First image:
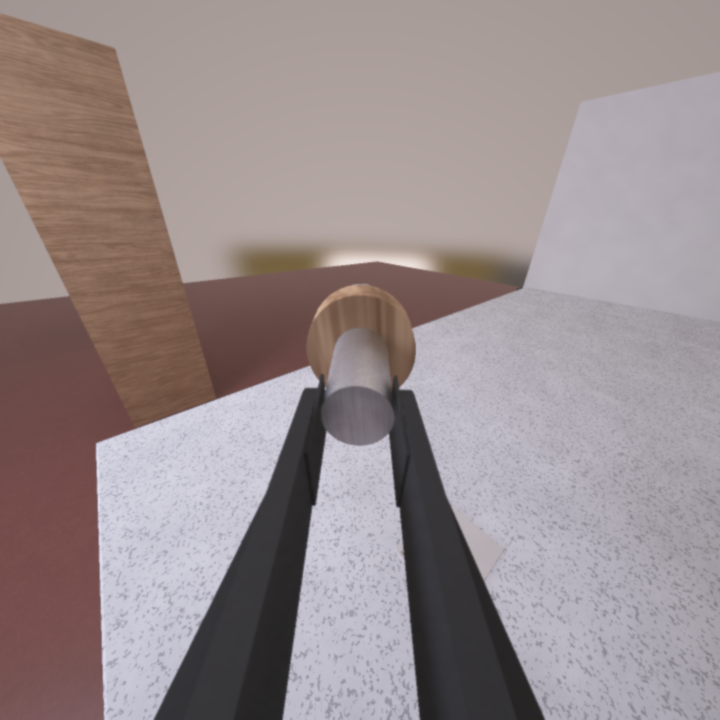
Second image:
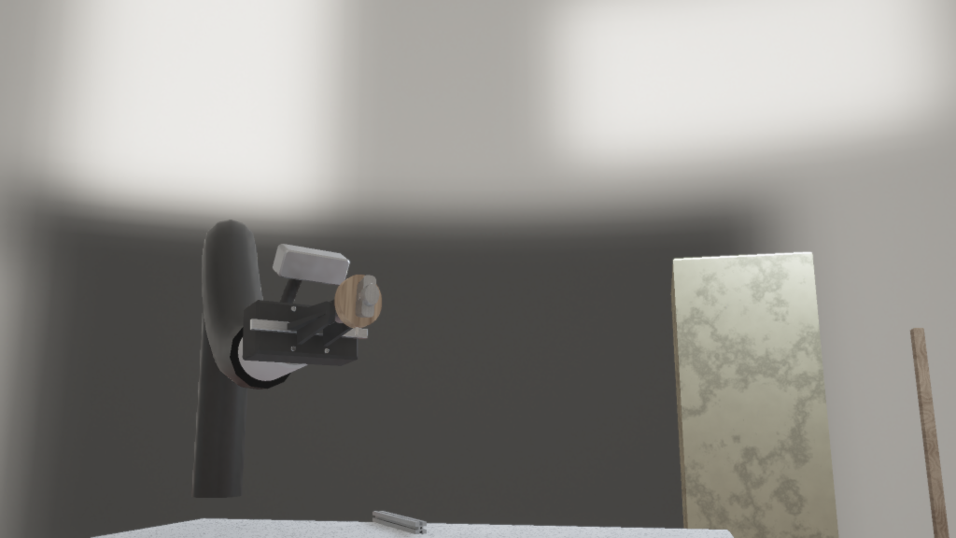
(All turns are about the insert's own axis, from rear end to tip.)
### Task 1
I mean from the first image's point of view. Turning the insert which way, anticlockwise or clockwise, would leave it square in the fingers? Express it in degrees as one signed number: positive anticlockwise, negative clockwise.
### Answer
-5
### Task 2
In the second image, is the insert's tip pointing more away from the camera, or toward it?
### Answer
Toward
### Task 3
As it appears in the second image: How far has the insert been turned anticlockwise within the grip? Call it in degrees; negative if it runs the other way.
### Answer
-5
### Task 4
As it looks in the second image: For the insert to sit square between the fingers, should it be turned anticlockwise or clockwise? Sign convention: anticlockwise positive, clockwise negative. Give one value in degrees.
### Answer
5
